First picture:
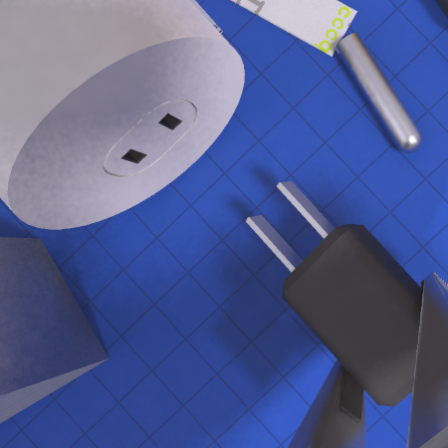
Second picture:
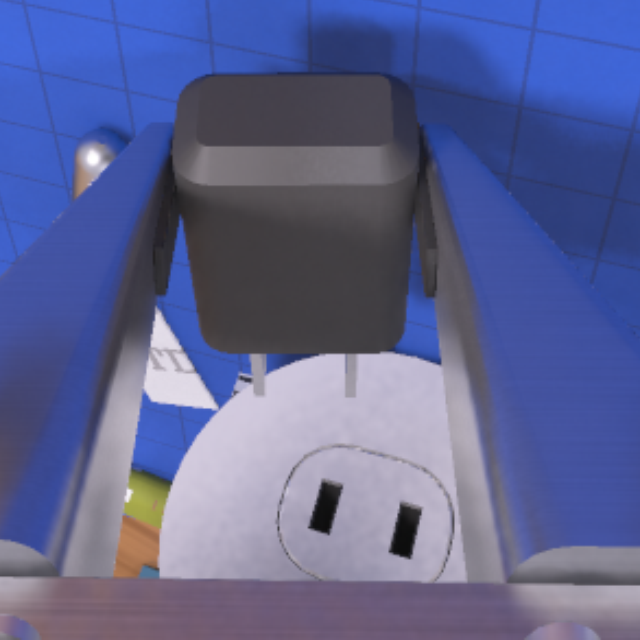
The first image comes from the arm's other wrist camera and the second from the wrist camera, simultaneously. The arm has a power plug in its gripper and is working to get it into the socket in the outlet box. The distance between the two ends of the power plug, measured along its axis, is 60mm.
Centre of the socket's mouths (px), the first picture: (152, 139)
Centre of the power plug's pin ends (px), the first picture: (267, 200)
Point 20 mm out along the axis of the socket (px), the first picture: (205, 197)
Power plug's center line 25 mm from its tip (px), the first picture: (332, 272)
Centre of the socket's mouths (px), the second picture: (365, 517)
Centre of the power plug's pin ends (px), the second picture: (305, 377)
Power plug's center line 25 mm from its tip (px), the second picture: (301, 283)
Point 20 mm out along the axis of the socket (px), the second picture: (369, 457)
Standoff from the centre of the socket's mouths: 30.4 mm
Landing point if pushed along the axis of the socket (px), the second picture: (306, 474)
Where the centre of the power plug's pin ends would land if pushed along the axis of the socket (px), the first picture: (189, 114)
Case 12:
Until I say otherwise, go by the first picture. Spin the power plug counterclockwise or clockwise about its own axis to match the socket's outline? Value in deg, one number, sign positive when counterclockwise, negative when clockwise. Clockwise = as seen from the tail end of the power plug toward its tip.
-15.9
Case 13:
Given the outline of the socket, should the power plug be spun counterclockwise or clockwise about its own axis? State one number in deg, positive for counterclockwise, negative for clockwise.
-15.9
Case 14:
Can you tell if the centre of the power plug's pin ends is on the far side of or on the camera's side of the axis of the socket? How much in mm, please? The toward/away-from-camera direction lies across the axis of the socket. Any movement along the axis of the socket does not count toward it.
2.0 mm to the far side
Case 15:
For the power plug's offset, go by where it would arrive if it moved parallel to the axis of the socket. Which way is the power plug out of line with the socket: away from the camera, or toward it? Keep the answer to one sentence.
It is out of line away from the camera.
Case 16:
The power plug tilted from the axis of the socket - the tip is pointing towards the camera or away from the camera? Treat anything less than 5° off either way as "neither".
neither
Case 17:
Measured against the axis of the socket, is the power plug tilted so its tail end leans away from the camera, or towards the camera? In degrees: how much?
2.3° towards
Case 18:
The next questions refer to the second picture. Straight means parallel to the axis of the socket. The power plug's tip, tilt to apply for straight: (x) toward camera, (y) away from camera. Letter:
x
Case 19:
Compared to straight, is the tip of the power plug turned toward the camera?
No
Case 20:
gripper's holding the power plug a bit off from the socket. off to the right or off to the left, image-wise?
to the left
